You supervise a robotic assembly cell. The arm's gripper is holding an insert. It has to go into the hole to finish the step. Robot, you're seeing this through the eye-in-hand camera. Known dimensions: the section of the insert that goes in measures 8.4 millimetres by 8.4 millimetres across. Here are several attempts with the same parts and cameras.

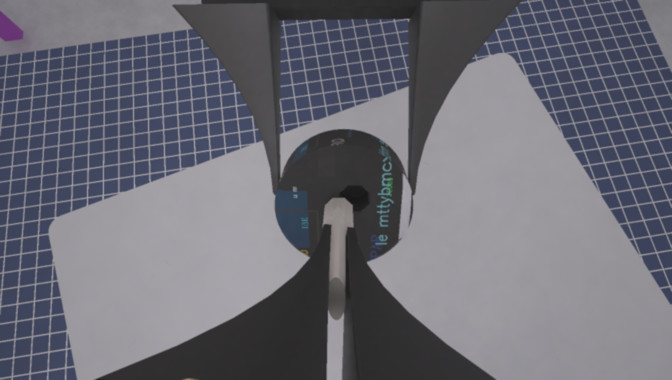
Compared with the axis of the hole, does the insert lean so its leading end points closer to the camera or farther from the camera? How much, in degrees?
Farther, 3°
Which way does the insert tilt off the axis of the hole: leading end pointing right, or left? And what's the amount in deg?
0°
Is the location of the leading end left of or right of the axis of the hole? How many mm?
Left, 4.8 mm
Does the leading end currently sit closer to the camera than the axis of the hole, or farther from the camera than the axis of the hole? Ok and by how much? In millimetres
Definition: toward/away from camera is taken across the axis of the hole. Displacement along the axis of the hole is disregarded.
Farther, 2.9 mm
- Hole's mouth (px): (354, 199)

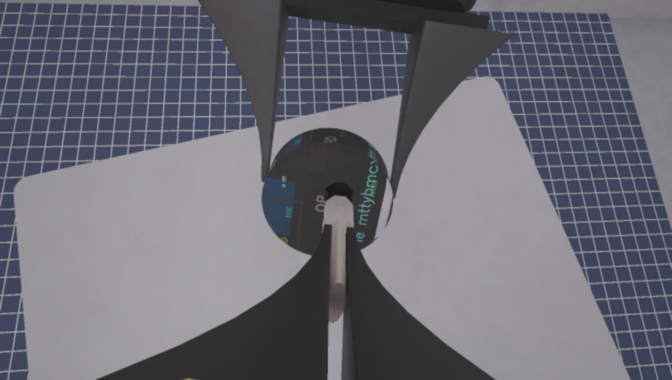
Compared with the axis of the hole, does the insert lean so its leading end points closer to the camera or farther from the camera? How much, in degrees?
0°
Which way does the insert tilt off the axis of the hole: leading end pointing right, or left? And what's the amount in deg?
0°
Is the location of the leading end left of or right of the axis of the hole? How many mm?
0.0 mm
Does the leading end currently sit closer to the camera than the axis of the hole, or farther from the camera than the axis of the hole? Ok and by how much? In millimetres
0.0 mm
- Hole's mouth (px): (338, 195)
